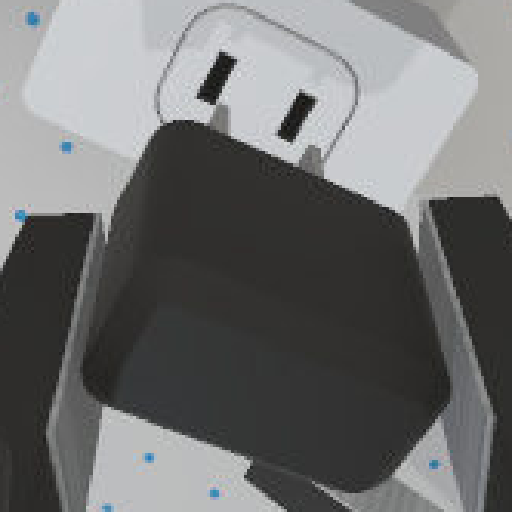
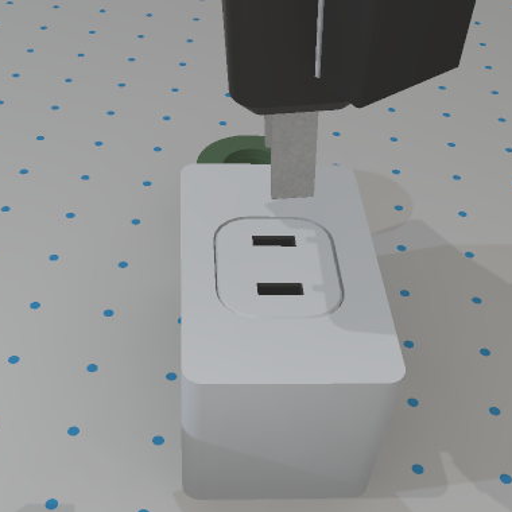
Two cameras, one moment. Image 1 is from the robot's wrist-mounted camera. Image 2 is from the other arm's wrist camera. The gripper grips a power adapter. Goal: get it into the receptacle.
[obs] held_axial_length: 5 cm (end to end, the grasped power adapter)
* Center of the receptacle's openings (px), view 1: x=256, y=98
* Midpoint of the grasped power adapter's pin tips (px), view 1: x=258, y=144
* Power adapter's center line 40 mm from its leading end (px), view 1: x=265, y=337
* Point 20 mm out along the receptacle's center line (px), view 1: x=258, y=148
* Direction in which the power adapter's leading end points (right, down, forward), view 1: [0.01, -0.54, 0.84]
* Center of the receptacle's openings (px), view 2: x=277, y=264
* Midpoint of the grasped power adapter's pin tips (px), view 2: x=288, y=170
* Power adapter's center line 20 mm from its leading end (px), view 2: x=290, y=44
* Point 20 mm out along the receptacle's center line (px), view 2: x=289, y=163
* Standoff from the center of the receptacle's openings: 18.7 mm
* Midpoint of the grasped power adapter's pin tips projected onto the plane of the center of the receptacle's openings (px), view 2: x=277, y=264
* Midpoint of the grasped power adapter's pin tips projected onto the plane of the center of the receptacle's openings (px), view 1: x=256, y=97
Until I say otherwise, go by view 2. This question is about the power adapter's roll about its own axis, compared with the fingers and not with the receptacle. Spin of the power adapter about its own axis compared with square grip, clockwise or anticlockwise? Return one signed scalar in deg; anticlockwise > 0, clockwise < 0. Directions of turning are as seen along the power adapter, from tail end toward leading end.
-29
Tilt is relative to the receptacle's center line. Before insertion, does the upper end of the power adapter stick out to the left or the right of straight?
left
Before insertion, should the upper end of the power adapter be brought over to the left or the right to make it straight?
right
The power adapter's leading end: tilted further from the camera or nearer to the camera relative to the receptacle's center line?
Further
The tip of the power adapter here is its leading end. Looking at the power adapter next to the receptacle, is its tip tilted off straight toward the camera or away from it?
Its tip is tilted off away from the camera.
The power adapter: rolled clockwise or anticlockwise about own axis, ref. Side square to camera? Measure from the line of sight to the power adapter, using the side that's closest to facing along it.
Anticlockwise
